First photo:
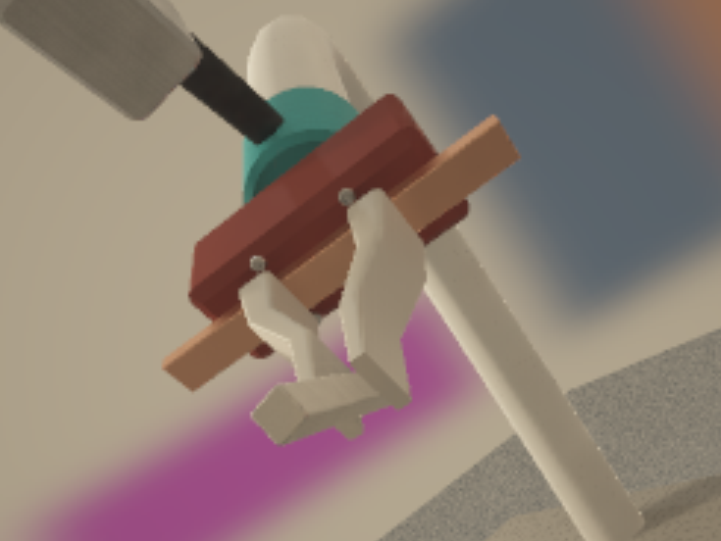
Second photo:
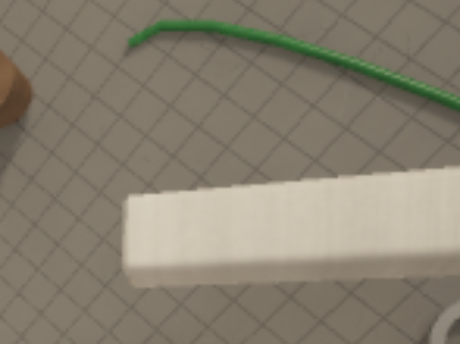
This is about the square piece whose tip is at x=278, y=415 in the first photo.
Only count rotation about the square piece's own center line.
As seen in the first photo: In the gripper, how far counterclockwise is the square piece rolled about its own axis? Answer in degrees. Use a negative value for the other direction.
13
